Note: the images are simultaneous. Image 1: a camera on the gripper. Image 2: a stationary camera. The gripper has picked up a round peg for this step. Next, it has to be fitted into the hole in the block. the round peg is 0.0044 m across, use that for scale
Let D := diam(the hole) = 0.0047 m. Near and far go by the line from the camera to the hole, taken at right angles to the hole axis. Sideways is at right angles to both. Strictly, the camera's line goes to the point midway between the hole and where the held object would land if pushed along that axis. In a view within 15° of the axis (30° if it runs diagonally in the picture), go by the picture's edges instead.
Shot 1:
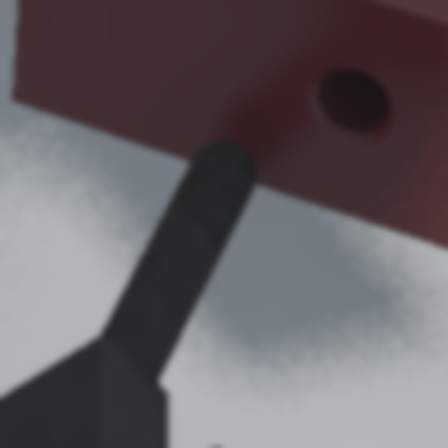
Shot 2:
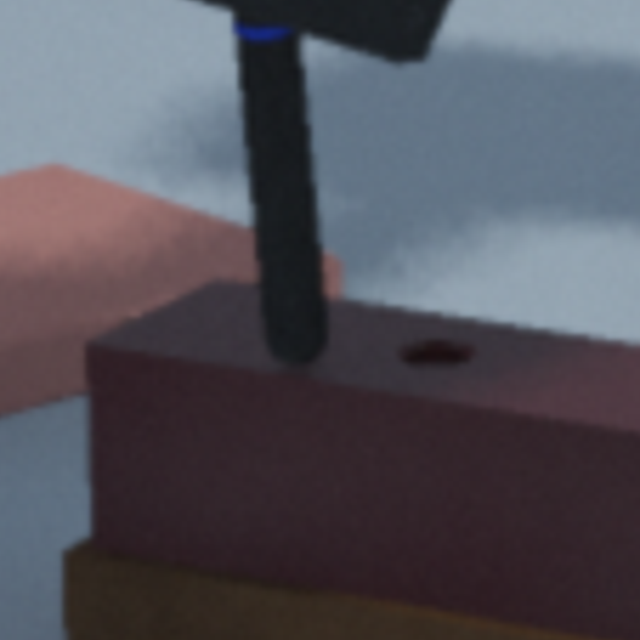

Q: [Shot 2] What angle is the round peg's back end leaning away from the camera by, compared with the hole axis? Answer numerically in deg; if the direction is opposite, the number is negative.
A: -11

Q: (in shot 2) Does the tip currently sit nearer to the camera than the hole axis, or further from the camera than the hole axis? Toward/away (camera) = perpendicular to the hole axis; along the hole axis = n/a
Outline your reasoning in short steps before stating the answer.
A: Shot 2: tip at (299, 361), hole at (435, 353)
Shot 1: tip at (235, 151), hole at (350, 105)
Let g be the gap along the axis, d the offset away from shot 2's camera, and s the offset to the right in shot 2
s ≈ -9.0 mm
In shot 2 it looks -0.3 mm out along the axis: 0.95 g + 0.3 d = -0.3
In shot 1 it looks -4.4 mm across the axis (right is positive): -0.77 d + 0.63 s = -4.4
Solving: g = 0.2 mm, d = -1.6 mm
=> Nearer

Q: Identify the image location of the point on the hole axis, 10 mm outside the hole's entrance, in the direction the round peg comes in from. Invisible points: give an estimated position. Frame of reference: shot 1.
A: (288, 198)

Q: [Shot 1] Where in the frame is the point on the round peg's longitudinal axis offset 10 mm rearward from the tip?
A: (174, 269)

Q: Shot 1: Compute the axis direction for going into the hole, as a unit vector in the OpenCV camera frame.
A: [0.35, -0.52, 0.78]

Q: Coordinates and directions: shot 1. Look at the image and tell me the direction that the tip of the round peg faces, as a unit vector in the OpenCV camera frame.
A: [0.33, -0.68, 0.65]

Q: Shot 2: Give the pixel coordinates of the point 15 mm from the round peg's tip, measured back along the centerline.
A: (279, 156)

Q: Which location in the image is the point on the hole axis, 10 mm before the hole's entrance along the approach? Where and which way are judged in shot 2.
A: (433, 206)

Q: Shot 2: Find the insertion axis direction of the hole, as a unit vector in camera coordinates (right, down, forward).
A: [0.02, 0.99, 0.14]

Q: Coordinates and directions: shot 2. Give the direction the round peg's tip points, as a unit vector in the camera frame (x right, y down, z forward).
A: [0.07, 0.94, 0.33]

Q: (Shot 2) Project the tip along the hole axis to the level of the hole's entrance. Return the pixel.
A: (299, 364)

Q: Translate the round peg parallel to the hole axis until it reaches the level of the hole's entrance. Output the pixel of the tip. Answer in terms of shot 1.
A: (236, 149)
